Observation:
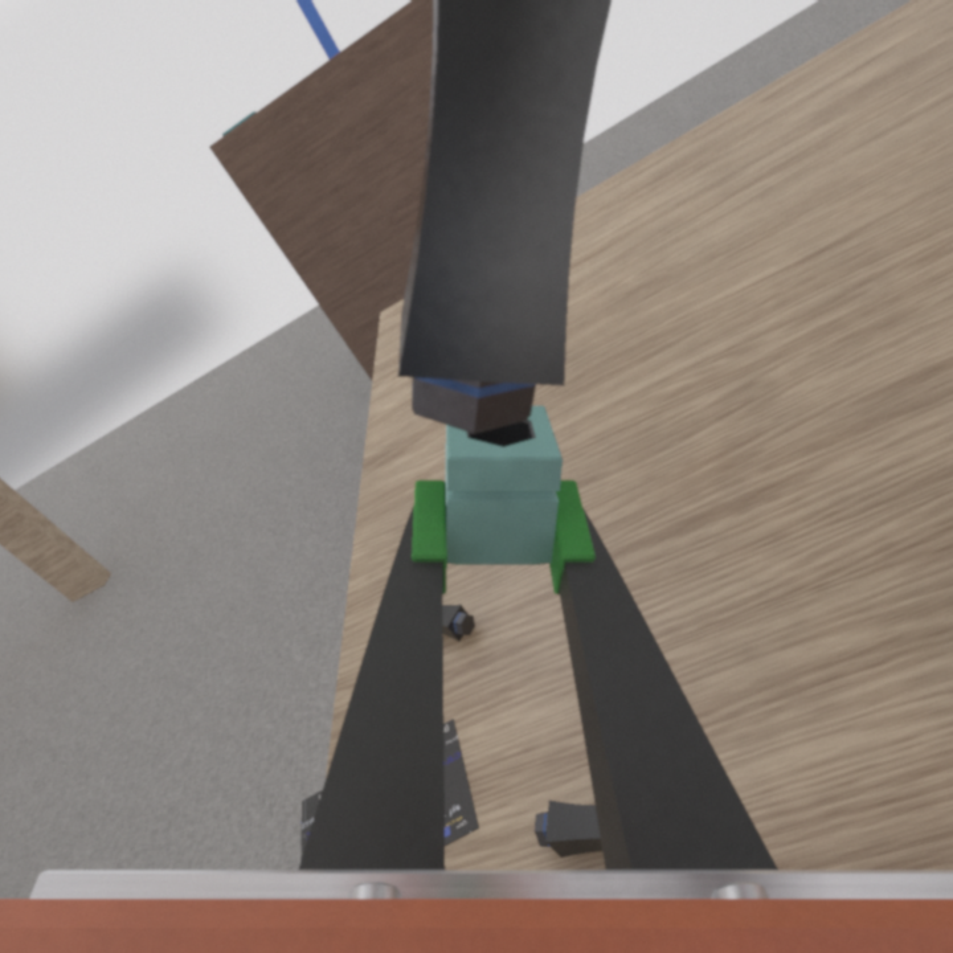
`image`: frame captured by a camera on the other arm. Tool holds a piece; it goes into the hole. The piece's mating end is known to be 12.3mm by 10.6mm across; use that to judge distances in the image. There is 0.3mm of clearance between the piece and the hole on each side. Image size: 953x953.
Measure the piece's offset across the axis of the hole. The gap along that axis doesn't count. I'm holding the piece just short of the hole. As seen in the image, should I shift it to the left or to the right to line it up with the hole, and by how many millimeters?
To the right, 4 mm
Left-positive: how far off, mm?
4 mm
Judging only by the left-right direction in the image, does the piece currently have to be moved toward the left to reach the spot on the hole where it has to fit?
No
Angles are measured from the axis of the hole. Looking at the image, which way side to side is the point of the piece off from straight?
Left
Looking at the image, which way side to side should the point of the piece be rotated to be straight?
Right
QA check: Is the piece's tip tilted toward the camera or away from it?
The tip is tilted 3° away from the camera.
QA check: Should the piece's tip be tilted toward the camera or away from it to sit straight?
The tip should be tilted 3° toward the camera.
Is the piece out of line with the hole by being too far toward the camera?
Yes
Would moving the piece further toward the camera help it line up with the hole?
No
